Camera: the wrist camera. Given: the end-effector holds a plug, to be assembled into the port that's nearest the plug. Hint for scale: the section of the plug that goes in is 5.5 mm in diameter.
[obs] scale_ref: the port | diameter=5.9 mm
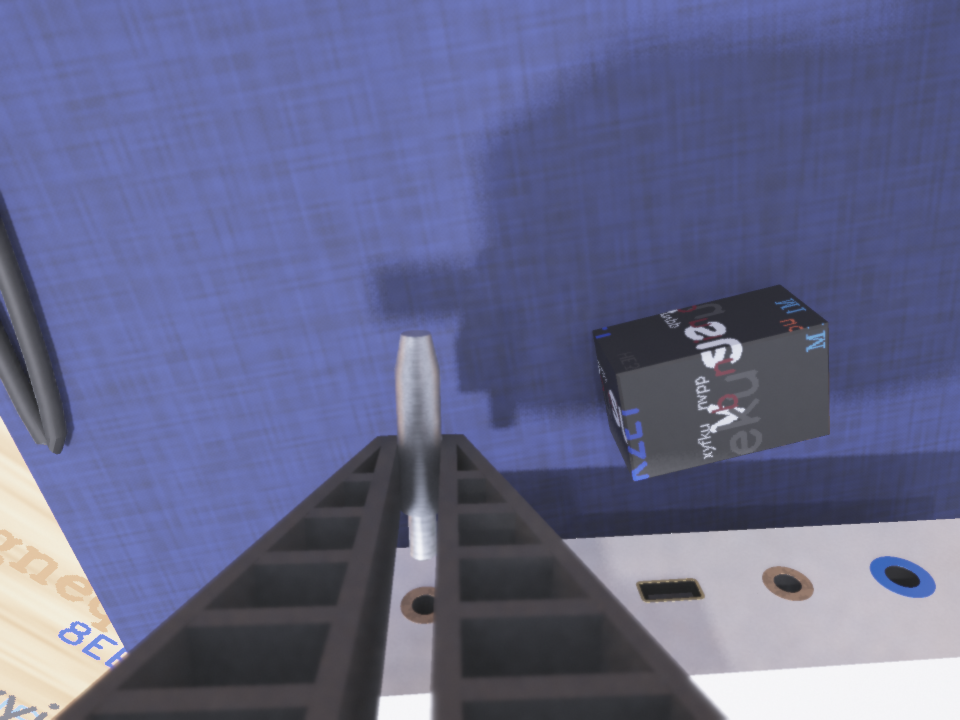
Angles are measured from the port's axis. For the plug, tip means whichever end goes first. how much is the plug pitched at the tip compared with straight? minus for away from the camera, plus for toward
+10°
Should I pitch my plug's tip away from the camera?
Yes.
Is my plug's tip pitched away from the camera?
No.
